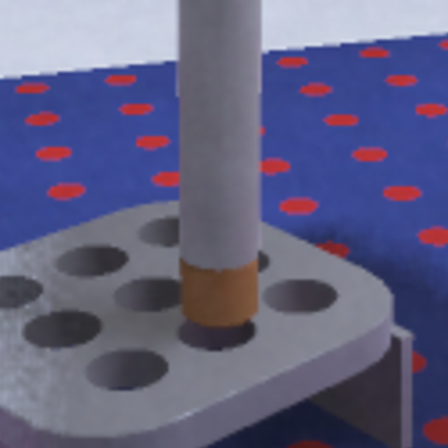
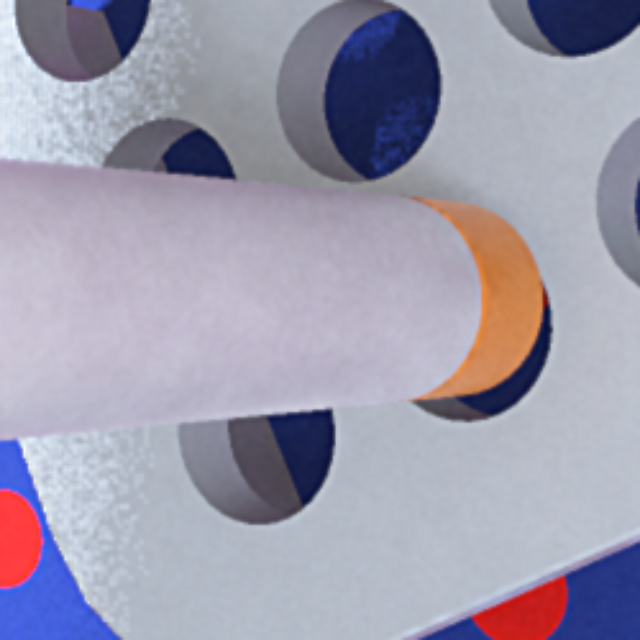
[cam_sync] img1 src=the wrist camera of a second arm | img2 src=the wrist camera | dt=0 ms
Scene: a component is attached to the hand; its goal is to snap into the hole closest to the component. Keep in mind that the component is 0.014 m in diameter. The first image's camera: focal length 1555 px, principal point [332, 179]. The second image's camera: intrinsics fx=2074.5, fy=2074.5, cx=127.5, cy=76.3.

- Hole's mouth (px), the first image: [217, 331]
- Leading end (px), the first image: [219, 312]
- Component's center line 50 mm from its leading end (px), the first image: [219, 47]
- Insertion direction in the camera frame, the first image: [0.01, 0.92, 0.39]
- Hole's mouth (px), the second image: [461, 323]
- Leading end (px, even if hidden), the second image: [456, 298]
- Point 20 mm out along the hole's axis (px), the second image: [328, 324]
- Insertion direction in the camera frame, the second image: [0.57, 0.09, 0.82]
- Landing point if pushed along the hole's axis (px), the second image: [472, 298]
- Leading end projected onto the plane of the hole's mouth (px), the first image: [219, 325]
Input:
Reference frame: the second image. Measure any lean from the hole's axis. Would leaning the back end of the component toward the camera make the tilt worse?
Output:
Yes
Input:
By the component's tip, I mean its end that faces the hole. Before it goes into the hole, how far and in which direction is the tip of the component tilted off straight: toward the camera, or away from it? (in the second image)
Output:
2.3° away from the camera
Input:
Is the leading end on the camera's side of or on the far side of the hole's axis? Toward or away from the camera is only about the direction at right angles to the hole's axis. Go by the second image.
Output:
Camera's side
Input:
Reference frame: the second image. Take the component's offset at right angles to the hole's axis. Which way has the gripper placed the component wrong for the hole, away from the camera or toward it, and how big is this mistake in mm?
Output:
Toward the camera, 1.0 mm.
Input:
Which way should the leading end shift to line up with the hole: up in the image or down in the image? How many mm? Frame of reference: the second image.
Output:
Down, 1.9 mm
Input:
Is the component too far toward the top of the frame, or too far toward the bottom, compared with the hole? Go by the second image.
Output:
Too far toward the top
